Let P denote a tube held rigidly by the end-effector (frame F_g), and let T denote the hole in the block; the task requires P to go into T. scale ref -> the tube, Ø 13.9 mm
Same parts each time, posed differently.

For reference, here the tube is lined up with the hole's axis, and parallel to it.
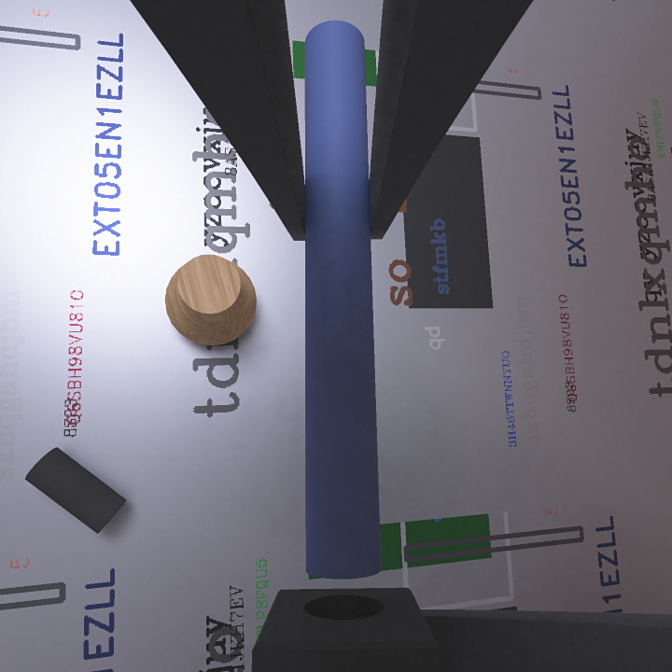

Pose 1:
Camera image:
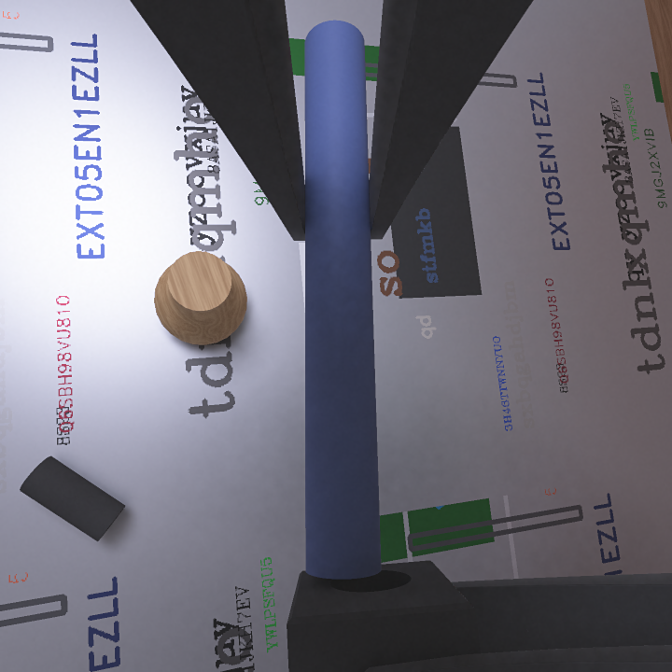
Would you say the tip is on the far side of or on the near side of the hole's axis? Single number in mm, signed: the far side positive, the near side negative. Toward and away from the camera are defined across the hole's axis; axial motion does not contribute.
1.9
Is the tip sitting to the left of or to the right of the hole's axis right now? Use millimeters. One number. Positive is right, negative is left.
-4.7
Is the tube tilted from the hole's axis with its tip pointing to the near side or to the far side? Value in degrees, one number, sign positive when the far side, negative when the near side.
0
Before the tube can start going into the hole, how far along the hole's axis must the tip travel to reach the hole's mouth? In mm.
1.7 mm

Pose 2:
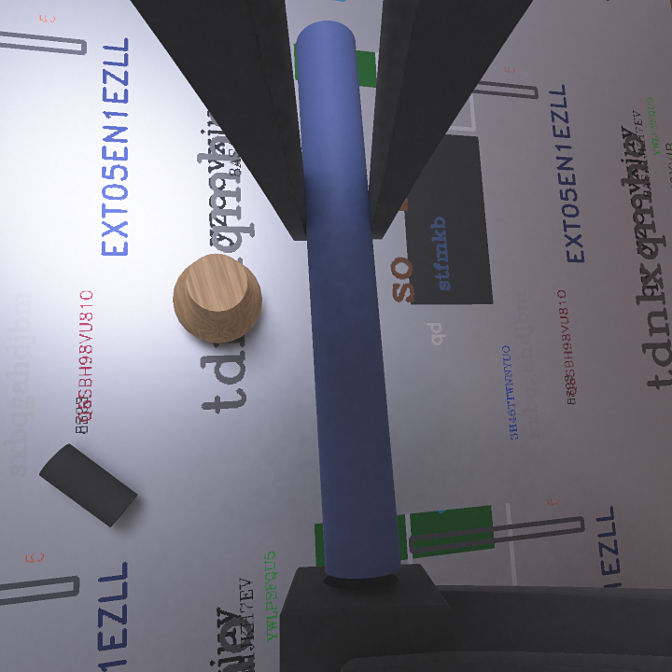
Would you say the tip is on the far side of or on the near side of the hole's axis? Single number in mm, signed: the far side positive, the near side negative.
-5.3
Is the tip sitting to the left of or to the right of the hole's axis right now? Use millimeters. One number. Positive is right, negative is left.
0.5
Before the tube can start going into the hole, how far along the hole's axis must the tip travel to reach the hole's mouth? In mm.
3.1 mm

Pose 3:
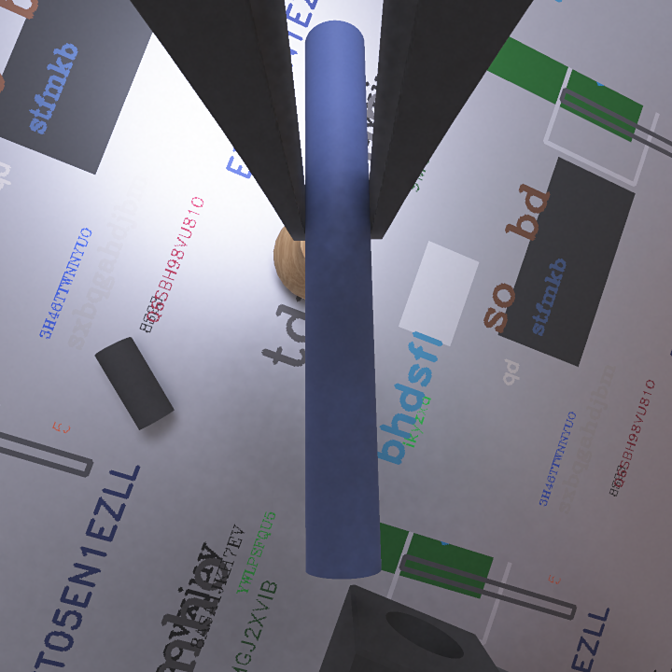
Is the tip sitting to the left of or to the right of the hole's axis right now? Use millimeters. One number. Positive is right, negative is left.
-17.0
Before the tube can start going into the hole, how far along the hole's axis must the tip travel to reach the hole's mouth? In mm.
4.6 mm

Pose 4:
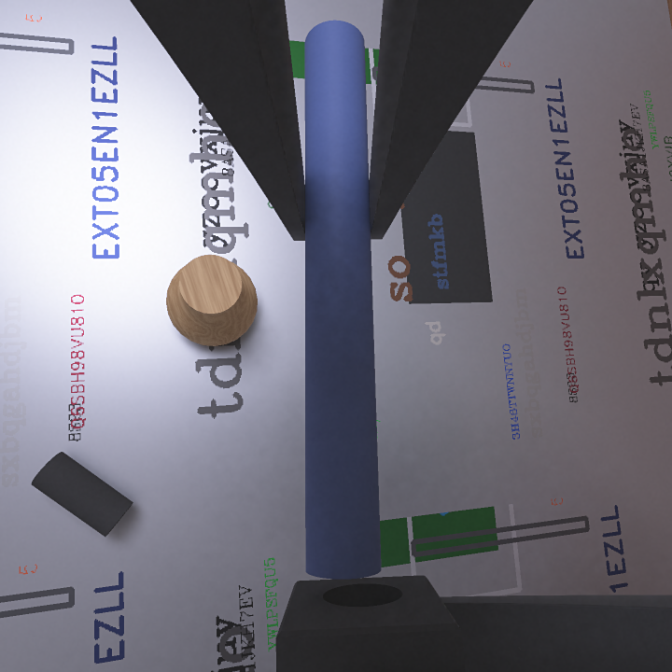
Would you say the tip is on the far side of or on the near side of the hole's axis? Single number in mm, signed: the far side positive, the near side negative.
-0.2
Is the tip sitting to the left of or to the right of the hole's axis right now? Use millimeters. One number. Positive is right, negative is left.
-3.3
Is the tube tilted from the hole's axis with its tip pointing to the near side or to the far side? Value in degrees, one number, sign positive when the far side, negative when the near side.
0
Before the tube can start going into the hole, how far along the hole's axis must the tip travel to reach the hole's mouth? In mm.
4.4 mm

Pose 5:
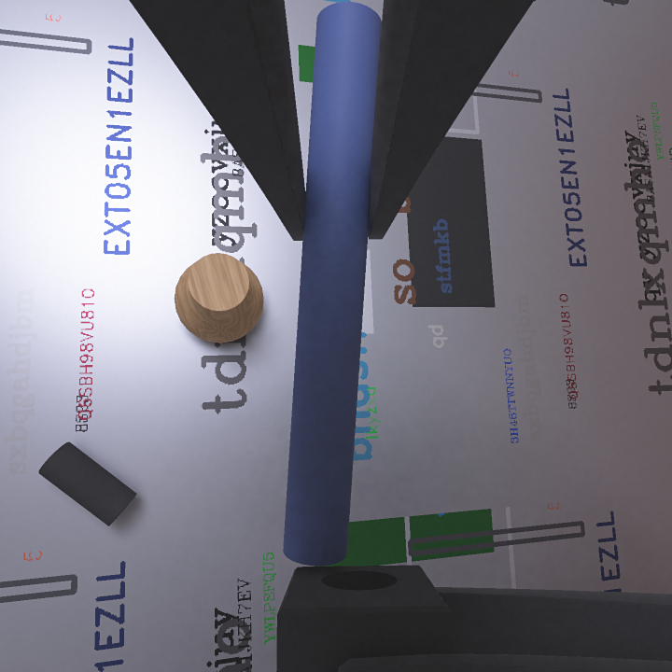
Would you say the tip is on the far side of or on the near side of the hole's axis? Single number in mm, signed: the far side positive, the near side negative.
12.2
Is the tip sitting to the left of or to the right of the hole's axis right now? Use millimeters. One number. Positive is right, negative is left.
-8.9
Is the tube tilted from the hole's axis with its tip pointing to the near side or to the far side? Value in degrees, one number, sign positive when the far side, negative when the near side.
14
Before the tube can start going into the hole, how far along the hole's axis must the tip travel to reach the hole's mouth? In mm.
3.1 mm
